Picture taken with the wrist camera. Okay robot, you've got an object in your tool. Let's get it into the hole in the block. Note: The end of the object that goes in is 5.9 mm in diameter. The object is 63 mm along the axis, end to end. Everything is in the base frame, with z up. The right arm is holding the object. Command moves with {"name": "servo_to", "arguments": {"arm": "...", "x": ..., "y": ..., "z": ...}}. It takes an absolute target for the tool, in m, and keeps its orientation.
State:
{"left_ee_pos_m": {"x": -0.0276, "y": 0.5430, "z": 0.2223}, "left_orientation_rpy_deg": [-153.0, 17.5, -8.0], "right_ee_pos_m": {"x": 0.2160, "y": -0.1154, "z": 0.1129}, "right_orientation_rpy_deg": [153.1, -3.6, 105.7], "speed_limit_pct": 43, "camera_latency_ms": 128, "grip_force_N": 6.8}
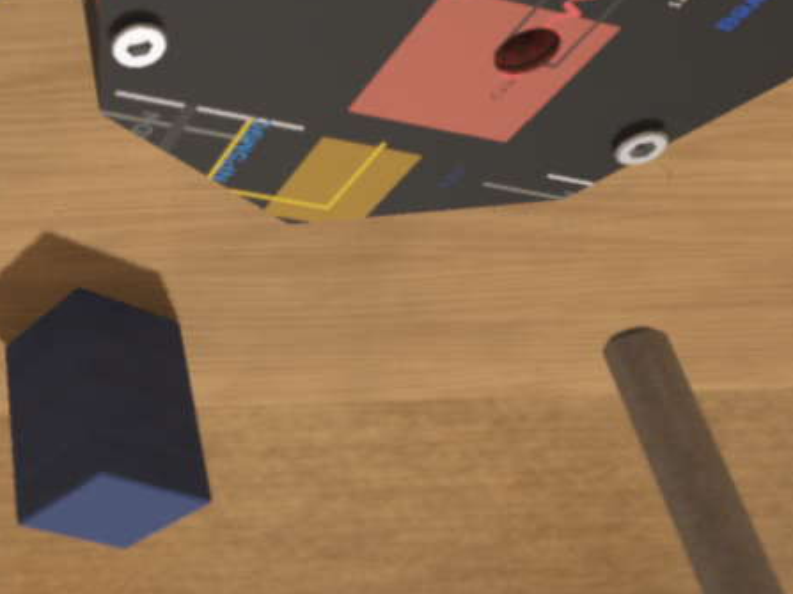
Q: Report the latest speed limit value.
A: 43%

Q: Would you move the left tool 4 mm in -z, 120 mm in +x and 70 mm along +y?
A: {"name": "servo_to", "arguments": {"arm": "left", "x": 0.0924, "y": 0.6130, "z": 0.2183}}
